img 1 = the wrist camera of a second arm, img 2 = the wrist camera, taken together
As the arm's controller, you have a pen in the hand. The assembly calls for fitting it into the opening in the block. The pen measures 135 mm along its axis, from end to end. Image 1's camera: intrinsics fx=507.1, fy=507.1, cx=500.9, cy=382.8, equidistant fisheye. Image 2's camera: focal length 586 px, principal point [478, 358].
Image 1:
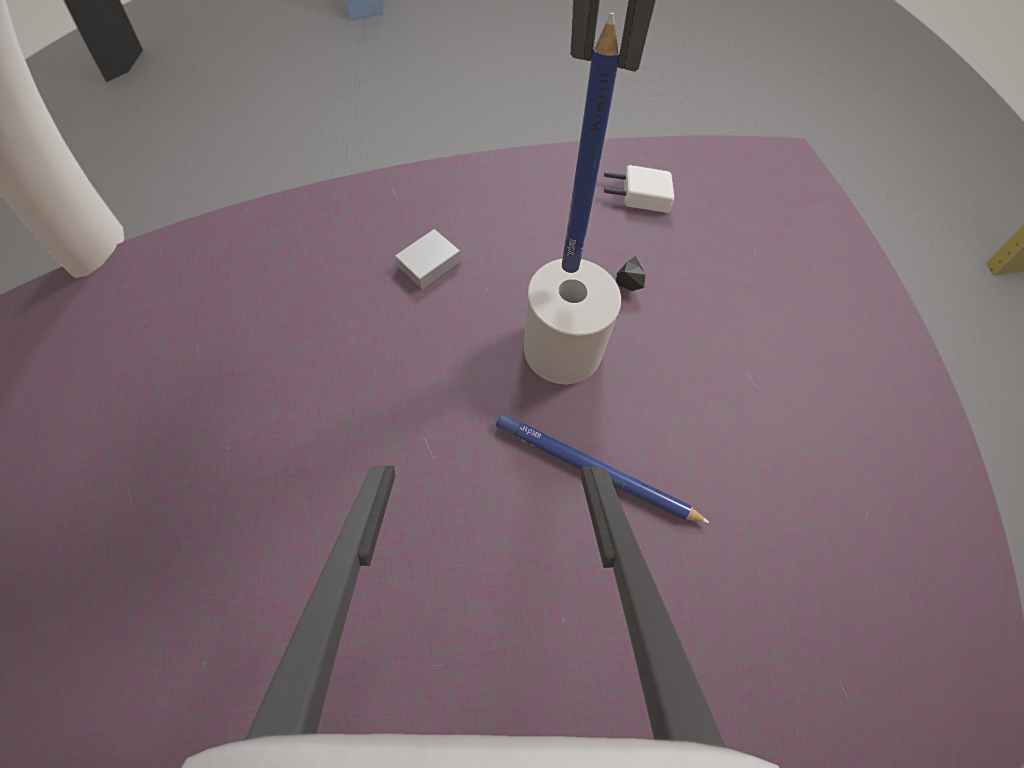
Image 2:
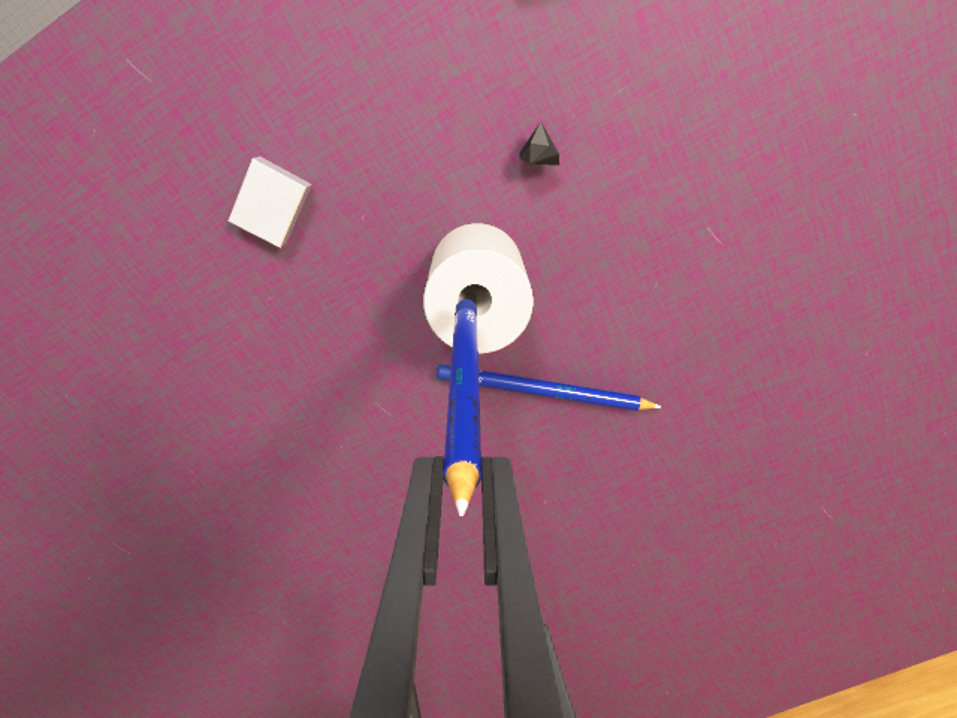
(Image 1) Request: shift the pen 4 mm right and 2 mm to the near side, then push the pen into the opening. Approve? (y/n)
Yes. It's already straight, so go ahead.
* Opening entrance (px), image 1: [573, 291]
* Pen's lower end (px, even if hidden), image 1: [570, 267]
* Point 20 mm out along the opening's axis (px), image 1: [577, 267]
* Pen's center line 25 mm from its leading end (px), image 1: [576, 234]
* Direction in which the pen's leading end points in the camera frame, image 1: [0.00, 0.42, 0.91]
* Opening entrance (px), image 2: [475, 300]
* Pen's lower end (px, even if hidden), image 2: [466, 308]
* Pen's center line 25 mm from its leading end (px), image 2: [465, 329]
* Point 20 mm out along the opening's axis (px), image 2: [475, 315]
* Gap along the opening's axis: 17 mm
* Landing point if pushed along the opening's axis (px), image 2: [466, 296]
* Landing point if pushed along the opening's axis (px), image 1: [566, 286]
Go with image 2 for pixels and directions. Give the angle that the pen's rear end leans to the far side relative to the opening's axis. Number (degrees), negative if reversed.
0
